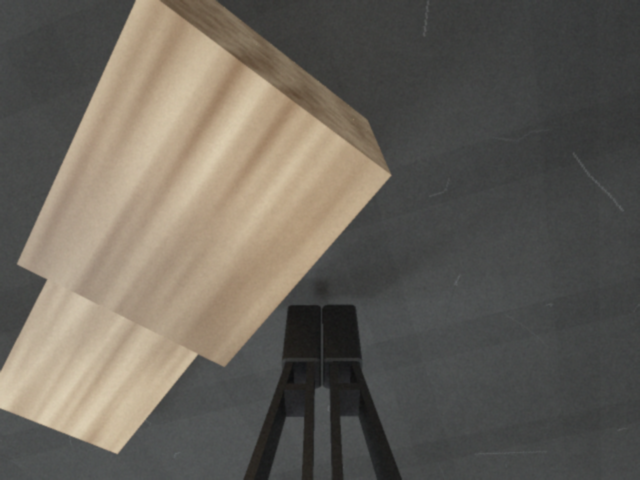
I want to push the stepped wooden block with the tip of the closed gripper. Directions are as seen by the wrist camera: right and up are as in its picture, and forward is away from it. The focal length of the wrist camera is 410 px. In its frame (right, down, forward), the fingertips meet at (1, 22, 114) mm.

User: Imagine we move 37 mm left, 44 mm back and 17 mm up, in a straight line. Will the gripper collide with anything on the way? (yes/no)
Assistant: yes

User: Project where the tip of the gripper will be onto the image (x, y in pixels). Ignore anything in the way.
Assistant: (107, 269)
